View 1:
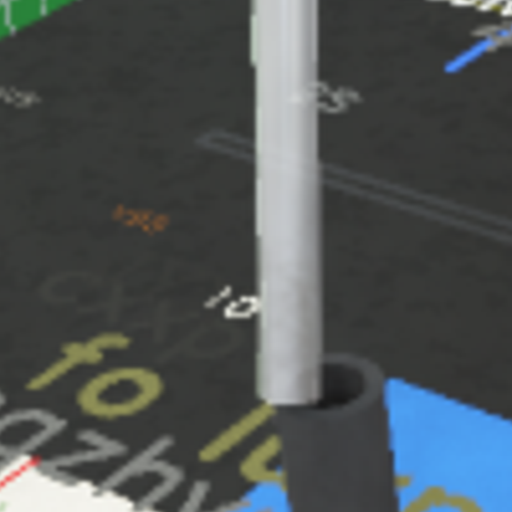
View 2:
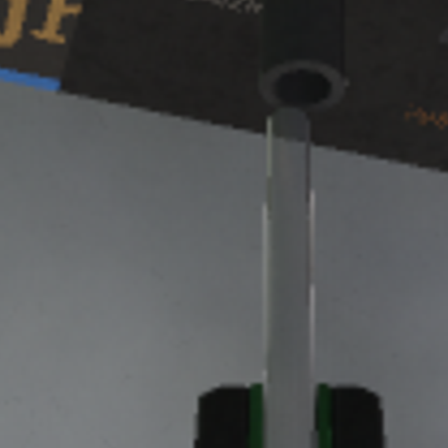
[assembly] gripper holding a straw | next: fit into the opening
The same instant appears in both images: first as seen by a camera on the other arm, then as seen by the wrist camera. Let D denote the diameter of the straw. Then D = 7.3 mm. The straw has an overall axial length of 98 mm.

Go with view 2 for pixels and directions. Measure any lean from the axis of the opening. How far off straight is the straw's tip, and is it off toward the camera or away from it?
18°, away from the camera
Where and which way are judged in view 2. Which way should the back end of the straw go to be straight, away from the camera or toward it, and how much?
Away from the camera, 18 degrees.
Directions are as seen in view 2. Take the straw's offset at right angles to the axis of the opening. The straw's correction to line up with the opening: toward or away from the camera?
Toward
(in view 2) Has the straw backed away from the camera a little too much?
Yes
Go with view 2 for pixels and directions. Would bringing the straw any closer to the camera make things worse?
No
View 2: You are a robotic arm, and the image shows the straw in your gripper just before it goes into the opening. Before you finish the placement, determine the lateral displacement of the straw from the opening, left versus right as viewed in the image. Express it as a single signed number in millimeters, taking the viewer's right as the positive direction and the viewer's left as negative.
-2 mm
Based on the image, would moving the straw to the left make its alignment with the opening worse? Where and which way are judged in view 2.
Yes
